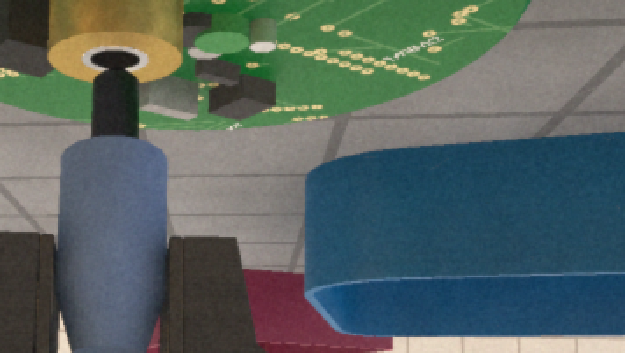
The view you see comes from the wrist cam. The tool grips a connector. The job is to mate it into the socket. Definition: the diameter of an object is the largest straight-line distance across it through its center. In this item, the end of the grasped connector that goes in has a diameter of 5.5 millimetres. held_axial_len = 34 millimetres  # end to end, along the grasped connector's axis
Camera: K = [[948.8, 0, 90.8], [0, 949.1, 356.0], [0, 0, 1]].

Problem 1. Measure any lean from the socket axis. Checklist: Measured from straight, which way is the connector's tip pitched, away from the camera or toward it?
The tip is pitched 11° away from the camera.
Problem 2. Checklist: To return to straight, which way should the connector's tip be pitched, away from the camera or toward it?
The tip should be pitched 11° toward the camera.
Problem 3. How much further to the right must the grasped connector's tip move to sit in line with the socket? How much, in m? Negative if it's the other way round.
0.000
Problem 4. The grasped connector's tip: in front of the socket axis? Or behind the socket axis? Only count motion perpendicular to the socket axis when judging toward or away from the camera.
in front
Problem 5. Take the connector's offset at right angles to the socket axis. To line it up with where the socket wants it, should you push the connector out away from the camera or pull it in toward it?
Push out
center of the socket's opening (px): [115, 59]
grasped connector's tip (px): [116, 76]
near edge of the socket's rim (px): [115, 49]
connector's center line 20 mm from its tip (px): [111, 235]
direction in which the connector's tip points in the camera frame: [0.03, -0.96, 0.27]
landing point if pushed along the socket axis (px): [116, 52]
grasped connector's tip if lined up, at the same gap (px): [114, 83]
